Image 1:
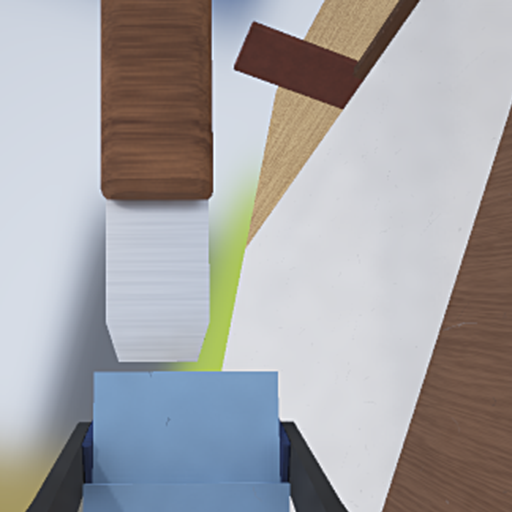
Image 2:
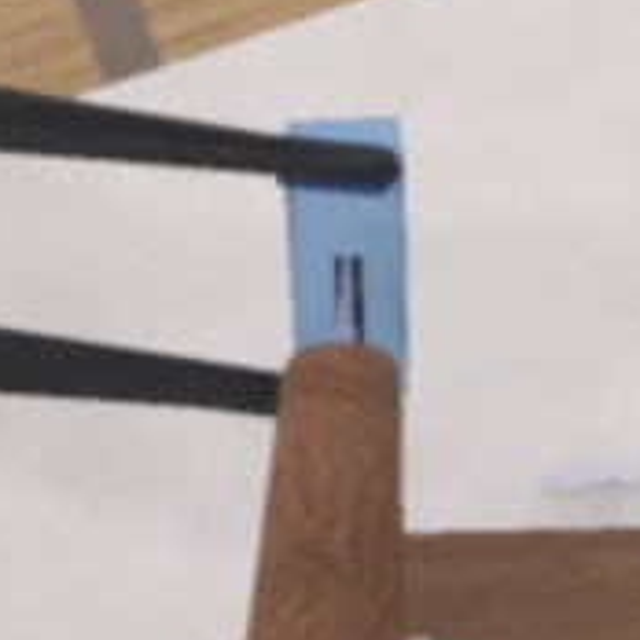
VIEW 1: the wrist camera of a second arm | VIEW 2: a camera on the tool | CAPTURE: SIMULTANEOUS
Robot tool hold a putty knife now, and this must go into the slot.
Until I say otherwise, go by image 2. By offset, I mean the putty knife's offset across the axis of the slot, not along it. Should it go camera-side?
No.

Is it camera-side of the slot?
Yes.

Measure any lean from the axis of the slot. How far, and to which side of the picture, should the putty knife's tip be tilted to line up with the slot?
3° to the left

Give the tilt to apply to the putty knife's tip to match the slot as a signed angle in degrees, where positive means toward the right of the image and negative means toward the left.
-3°

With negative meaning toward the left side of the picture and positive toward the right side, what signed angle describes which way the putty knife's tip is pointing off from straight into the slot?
+3°
